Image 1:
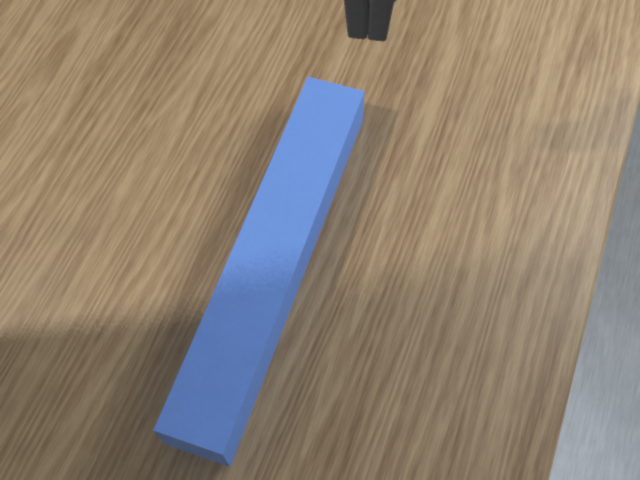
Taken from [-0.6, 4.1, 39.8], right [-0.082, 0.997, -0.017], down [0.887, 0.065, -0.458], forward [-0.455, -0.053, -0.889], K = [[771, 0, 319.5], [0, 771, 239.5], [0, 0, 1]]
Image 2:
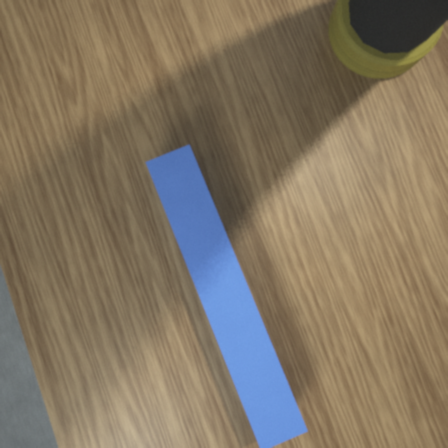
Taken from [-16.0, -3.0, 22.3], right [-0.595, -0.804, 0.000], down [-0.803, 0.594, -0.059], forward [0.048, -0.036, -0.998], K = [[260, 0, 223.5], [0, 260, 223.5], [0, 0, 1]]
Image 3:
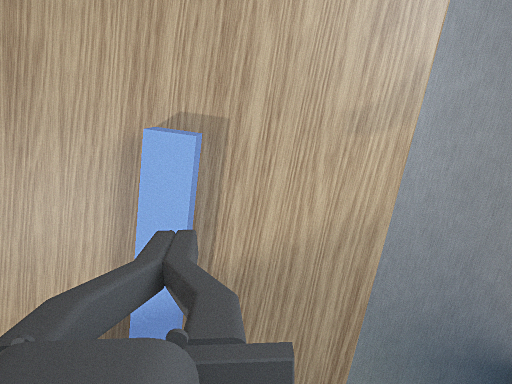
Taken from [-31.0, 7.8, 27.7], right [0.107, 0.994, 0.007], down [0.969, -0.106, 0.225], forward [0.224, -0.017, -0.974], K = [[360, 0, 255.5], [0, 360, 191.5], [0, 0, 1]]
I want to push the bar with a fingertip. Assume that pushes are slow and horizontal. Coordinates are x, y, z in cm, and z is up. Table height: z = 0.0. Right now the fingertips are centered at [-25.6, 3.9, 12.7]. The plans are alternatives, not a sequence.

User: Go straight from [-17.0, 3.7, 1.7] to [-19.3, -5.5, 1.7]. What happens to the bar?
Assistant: It slides, and turns clockwise by about 35° (seen from above).

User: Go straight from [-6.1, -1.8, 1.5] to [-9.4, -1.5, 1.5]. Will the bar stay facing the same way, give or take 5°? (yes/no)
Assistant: yes

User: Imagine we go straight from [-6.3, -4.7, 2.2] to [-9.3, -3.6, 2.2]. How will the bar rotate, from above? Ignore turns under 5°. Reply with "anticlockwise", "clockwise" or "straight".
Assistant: straight

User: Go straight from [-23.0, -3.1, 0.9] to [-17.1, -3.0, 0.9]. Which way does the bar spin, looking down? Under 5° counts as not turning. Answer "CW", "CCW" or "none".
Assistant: none

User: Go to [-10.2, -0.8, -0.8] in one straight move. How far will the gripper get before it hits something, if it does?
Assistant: About 15.1 cm

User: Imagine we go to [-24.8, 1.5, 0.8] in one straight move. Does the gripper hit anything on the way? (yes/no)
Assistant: yes

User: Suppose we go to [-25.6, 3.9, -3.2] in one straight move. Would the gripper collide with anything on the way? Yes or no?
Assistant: Yes
